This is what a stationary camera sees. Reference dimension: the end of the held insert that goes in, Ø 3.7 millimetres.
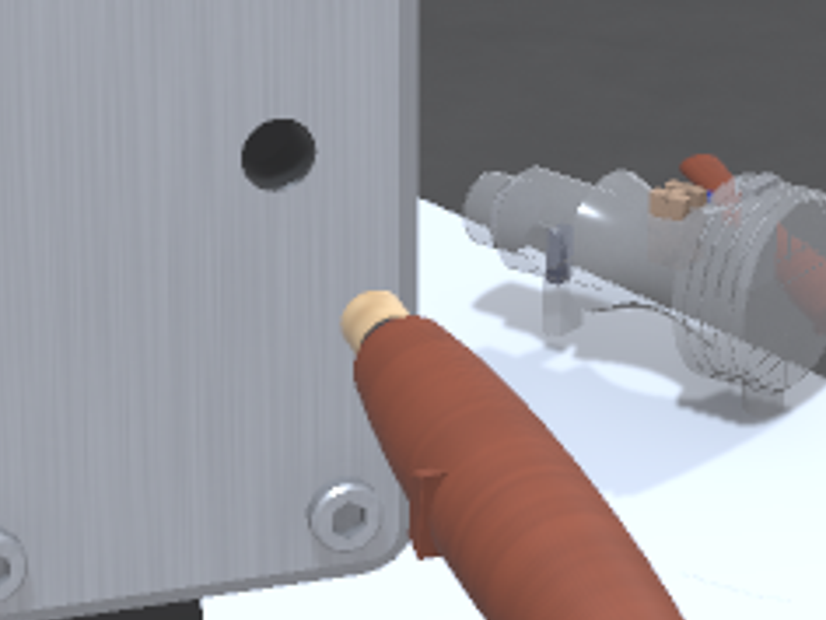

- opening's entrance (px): x=278, y=155
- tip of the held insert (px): x=370, y=317
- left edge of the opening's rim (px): x=244, y=159
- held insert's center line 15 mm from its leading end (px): x=473, y=460
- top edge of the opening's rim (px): x=277, y=121
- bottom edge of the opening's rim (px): x=279, y=188
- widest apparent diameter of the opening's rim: 71 px
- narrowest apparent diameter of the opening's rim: 64 px
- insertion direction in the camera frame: [-0.33, -0.29, 0.90]
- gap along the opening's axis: 18 mm
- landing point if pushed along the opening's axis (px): x=280, y=204
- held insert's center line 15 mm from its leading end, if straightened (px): x=455, y=424

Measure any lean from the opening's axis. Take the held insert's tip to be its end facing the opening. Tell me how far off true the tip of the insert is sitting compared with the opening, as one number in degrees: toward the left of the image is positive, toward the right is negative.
4.0°

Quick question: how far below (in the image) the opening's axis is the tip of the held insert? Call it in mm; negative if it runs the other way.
+3

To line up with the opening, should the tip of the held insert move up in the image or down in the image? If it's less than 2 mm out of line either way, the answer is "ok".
up

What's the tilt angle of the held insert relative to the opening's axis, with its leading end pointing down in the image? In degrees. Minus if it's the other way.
-8.8

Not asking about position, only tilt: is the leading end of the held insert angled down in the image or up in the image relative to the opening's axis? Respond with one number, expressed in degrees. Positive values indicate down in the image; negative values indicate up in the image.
-8.8
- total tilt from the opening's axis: 9.7°
